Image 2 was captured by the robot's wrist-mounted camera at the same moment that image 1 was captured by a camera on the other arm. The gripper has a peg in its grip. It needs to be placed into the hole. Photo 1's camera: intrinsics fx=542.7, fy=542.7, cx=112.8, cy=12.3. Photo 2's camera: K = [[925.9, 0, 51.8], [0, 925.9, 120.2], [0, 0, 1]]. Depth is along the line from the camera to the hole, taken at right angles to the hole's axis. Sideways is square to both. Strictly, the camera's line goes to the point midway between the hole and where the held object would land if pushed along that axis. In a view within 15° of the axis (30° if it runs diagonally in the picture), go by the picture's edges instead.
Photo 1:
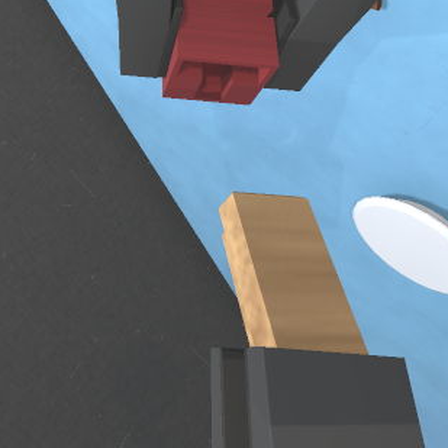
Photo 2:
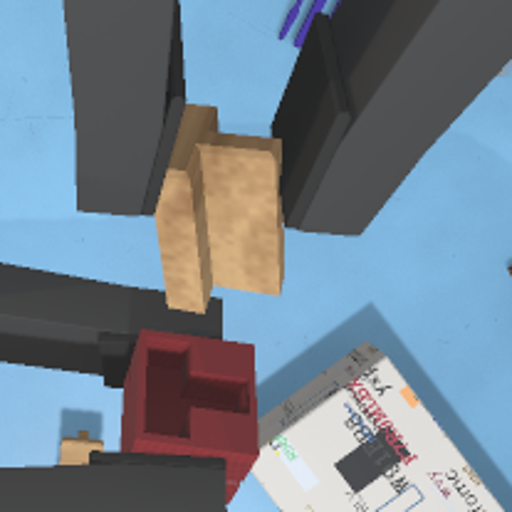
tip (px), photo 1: x=249, y=212
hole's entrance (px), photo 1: x=216, y=83
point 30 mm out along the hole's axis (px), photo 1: x=222, y=233
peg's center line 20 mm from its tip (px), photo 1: x=284, y=331
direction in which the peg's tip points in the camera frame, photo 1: [-0.10, -0.68, 0.73]
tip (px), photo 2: x=231, y=280
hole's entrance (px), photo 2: x=197, y=389
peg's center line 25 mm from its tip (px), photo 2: x=221, y=157
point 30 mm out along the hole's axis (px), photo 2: x=238, y=296
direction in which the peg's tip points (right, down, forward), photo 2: [0.17, 0.78, 0.60]
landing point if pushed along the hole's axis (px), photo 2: x=197, y=361
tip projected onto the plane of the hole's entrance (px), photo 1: x=241, y=85
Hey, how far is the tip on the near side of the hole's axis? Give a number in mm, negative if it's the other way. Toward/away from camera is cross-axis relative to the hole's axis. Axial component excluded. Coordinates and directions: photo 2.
-5
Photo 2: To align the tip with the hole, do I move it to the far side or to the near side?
near side
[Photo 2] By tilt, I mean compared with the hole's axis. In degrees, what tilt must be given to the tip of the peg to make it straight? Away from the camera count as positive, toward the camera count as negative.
+3°
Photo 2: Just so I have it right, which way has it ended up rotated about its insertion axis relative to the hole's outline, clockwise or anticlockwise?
Clockwise
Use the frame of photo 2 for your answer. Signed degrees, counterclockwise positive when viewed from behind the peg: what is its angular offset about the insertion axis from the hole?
-14
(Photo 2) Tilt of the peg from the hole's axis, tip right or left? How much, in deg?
right, 18 degrees
